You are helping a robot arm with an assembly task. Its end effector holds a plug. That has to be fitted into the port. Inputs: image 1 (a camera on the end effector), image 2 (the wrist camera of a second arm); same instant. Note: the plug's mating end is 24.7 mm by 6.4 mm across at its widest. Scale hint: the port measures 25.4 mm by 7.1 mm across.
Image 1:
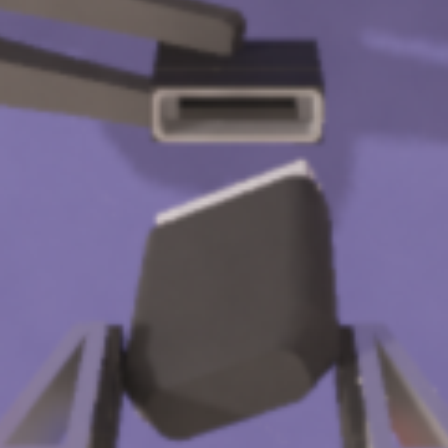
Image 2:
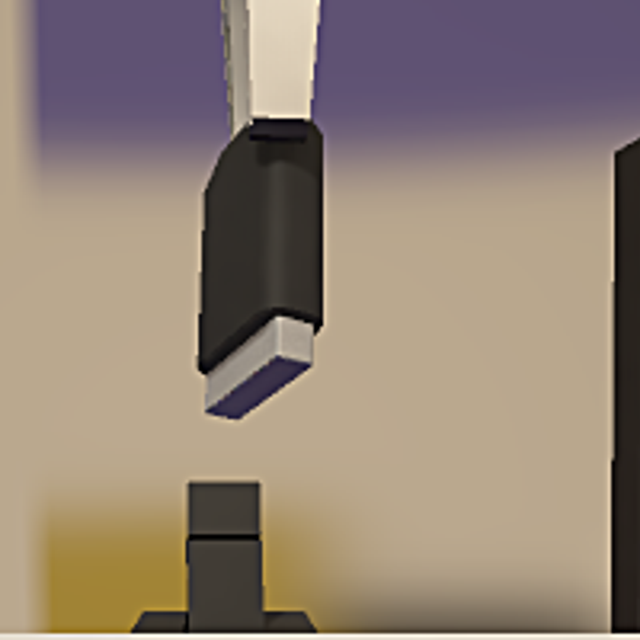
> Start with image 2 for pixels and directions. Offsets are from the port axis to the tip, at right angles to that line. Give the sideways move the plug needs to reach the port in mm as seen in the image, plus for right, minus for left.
-5.9 mm
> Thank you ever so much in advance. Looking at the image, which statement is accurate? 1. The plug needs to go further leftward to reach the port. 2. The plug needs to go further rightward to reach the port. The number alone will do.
1
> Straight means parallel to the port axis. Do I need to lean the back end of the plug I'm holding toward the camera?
No.
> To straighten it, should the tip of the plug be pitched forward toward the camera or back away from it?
The tip should be pitched forward toward the camera.
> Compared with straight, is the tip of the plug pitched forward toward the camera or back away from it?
The tip is pitched back away from the camera.
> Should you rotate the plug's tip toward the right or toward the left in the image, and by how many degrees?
Toward the right, 3°
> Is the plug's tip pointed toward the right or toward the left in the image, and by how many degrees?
Toward the left, 3°
